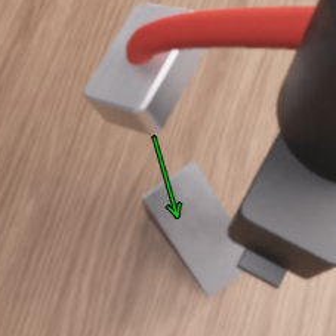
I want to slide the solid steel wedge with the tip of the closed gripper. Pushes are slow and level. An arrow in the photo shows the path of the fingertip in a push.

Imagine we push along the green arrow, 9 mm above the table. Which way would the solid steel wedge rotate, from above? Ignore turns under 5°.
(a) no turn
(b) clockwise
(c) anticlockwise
c
